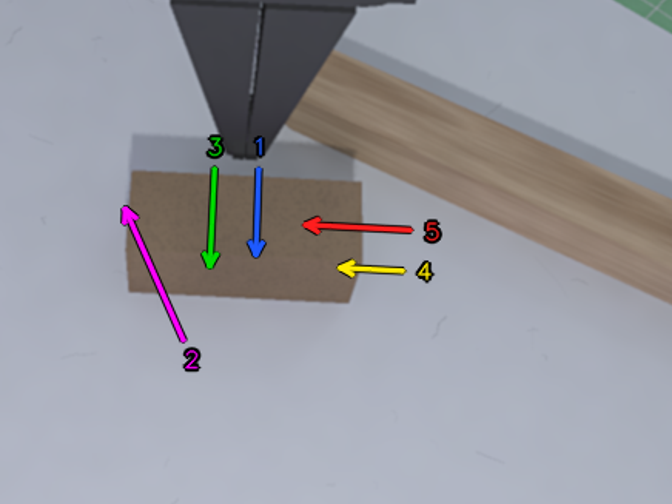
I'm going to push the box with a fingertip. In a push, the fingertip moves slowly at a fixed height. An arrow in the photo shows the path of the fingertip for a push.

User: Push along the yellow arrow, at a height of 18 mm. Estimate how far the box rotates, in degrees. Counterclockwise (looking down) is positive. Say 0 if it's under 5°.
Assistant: 0
